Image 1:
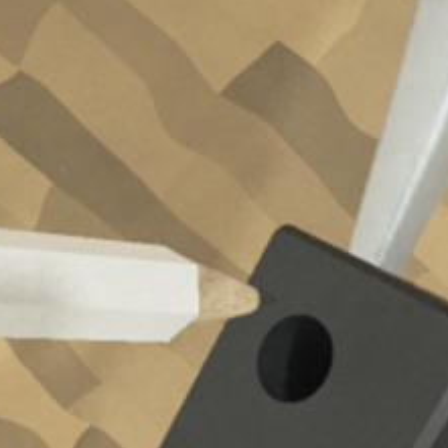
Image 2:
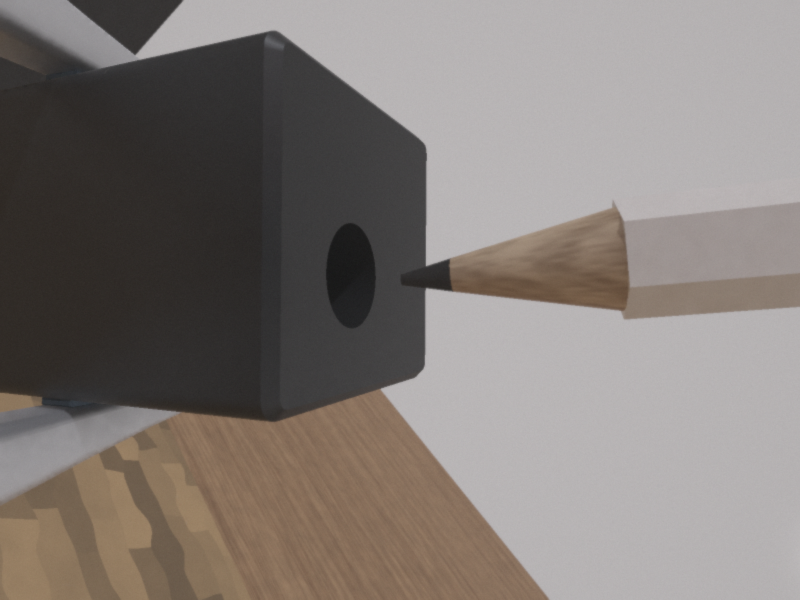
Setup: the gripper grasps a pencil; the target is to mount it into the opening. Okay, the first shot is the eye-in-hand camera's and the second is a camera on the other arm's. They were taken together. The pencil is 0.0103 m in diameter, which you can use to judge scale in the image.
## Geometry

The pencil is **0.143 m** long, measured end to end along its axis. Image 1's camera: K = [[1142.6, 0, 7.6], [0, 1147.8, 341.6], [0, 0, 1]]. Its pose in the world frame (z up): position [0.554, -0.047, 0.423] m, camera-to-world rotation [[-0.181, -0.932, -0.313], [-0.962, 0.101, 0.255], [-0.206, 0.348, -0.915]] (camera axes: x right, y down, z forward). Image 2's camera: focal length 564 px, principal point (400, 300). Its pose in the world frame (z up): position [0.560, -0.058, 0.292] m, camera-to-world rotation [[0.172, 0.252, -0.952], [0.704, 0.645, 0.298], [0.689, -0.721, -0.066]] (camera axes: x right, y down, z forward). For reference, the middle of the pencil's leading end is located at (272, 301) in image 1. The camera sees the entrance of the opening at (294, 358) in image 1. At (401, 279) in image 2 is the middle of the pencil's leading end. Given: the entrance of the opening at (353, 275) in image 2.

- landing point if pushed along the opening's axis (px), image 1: (311, 316)

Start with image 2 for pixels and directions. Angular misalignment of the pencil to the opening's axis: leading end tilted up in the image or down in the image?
down

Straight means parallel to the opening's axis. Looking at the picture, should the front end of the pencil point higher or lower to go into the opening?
higher

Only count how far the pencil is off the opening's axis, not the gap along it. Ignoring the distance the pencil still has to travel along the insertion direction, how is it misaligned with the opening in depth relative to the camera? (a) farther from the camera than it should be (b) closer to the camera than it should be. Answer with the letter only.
b

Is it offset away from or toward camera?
Toward
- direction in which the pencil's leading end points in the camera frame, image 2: [-0.97, 0.08, 0.22]

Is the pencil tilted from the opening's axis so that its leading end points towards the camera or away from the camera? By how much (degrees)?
towards, 10°

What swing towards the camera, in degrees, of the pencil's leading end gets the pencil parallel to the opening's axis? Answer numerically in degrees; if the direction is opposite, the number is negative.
-10
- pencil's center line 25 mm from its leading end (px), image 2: (695, 251)

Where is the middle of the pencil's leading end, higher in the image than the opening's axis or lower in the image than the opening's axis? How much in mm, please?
lower, 0.4 mm
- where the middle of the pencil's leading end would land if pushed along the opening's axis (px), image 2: (326, 280)
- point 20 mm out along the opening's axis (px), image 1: (190, 321)
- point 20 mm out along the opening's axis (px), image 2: (543, 273)
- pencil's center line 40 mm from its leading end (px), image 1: (19, 284)
